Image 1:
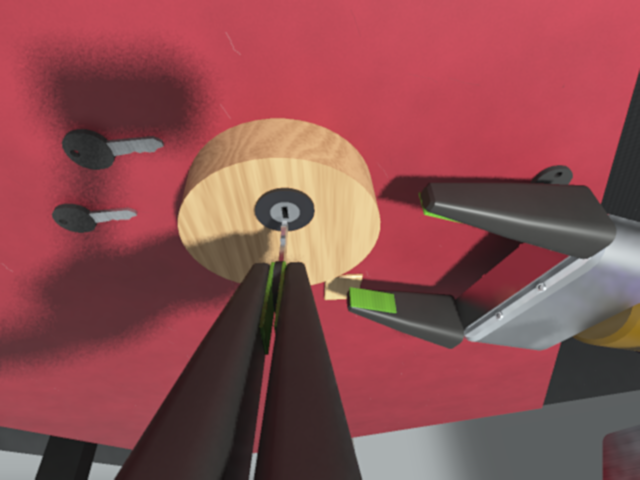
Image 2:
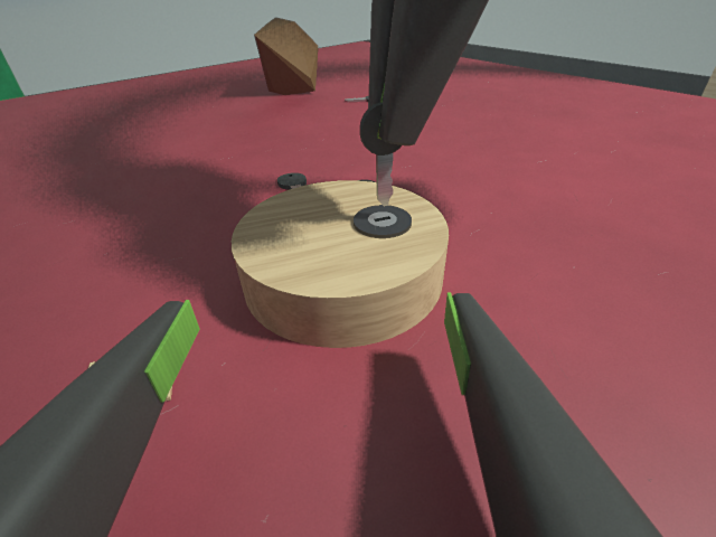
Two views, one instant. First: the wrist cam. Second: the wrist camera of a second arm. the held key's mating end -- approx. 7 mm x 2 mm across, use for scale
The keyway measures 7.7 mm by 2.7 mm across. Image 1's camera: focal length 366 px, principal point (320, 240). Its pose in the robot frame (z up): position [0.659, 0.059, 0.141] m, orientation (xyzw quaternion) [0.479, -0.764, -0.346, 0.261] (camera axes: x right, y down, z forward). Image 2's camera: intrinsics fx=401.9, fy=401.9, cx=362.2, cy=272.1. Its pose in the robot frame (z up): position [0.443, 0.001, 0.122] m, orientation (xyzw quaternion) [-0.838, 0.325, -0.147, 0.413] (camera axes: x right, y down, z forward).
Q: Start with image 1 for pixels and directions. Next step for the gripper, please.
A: Tilt the held key's back end 3° right, pivoting on its tip. Move the held key 0.12 cm away from the camera. Then guide it straight in.
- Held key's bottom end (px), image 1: (285, 222)
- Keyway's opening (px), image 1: (285, 212)
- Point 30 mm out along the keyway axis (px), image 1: (285, 268)
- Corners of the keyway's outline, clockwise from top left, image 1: (281, 206), (287, 206), (288, 218), (282, 218)
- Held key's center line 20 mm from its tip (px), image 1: (282, 260)
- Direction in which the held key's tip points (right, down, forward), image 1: [-0.01, -0.78, 0.62]
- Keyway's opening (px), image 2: (382, 219)
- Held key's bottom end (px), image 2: (385, 204)
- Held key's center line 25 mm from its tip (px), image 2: (384, 148)
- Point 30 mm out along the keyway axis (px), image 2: (383, 155)
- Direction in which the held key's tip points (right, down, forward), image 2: [0.04, 0.82, 0.57]
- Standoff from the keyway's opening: 0.69 cm
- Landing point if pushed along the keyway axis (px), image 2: (385, 218)
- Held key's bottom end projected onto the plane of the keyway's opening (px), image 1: (285, 210)
